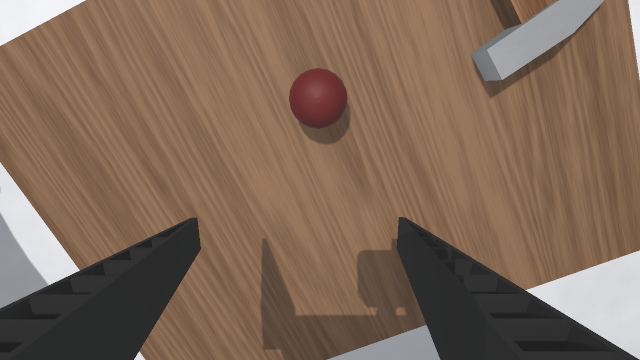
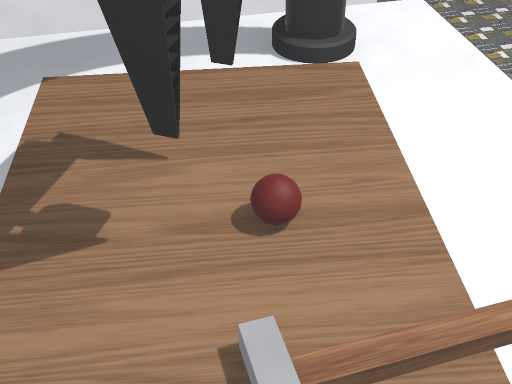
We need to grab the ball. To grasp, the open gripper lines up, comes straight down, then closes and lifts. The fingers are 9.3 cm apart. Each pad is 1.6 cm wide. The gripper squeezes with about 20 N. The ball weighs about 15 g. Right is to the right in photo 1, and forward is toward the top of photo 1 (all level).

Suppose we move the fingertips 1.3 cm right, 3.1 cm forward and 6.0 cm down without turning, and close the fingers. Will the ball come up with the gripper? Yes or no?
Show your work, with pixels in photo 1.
Open fingertips: (250, 145) and (399, 145)
Their height above the table: 2.6 cm
Way in: clear.
Between the pads: nothing. They close 0.3 cm to the side of it.
Answer: No

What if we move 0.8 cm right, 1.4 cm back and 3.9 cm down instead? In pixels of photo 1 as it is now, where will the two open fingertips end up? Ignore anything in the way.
(239, 225) and (394, 225)
